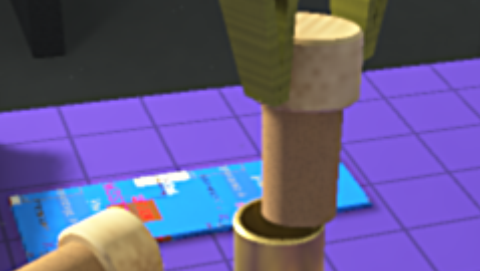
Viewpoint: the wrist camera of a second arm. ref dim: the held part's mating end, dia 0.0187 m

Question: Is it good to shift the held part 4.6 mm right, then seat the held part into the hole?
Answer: No. That move goes the wrong way. Tilt the held part's upper end 9.7 deg toward the camera, pivoting on its bottom. Move the held part 4.6 mm left. Then push it straight in.

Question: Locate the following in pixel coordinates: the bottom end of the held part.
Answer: (299, 212)

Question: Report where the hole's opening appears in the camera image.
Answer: (280, 218)

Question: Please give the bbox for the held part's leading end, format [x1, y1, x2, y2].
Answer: [262, 199, 336, 227]

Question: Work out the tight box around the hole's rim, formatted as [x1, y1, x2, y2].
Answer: [239, 197, 320, 240]

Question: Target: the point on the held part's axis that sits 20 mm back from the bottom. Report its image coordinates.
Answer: (302, 133)

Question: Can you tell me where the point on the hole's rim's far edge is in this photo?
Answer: (280, 197)

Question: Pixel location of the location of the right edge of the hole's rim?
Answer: (320, 219)

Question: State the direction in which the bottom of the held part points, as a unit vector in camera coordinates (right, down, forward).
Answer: [-0.08, 0.91, 0.41]

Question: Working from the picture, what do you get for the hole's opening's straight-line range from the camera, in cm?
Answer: 28.9 cm

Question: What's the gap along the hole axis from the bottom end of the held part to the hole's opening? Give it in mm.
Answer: 1.6 mm

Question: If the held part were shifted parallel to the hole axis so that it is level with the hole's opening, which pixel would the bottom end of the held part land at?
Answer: (299, 218)
